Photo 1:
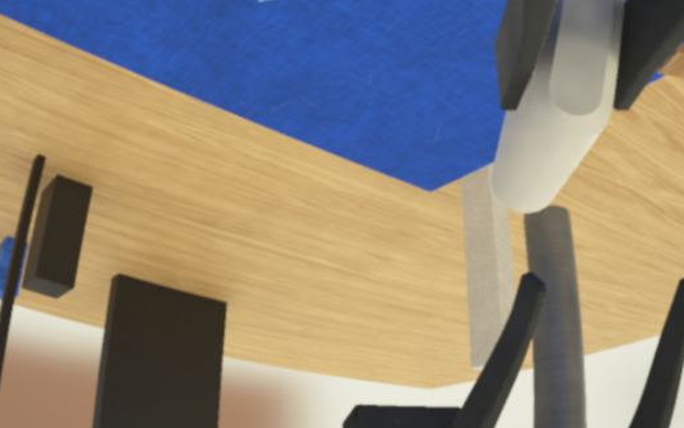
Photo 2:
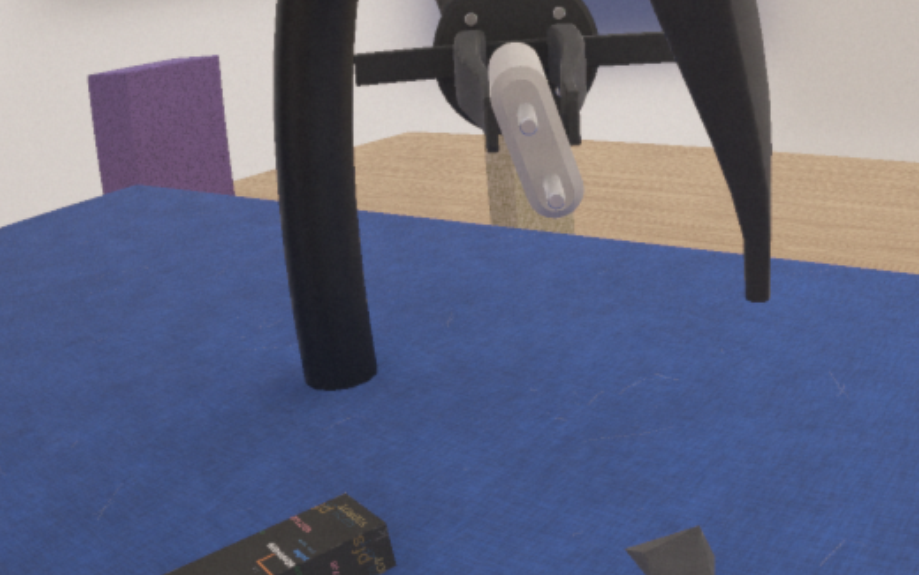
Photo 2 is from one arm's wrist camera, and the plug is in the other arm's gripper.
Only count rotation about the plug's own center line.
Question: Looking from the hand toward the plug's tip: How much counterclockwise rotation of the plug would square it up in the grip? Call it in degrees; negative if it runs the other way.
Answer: 16
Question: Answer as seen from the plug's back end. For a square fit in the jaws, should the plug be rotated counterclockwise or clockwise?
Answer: counterclockwise
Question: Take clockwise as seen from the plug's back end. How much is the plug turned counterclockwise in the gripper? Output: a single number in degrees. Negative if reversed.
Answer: -16
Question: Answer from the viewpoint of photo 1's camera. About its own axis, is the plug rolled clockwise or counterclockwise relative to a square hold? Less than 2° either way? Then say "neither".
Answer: clockwise
